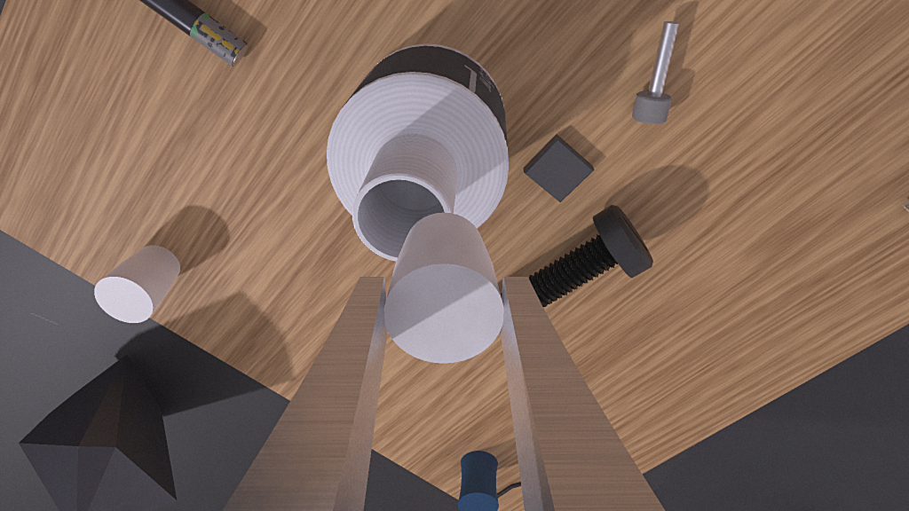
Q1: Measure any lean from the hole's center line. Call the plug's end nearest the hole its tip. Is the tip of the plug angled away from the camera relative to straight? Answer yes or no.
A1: yes
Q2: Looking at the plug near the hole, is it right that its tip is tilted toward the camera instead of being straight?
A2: No
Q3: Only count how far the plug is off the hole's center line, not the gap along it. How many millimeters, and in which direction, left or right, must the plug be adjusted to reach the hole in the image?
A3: 12.5 mm, left
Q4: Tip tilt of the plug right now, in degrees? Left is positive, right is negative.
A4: +3°
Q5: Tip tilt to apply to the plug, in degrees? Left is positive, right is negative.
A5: -3°
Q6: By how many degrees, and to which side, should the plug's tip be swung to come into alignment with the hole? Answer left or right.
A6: 3 degrees, right
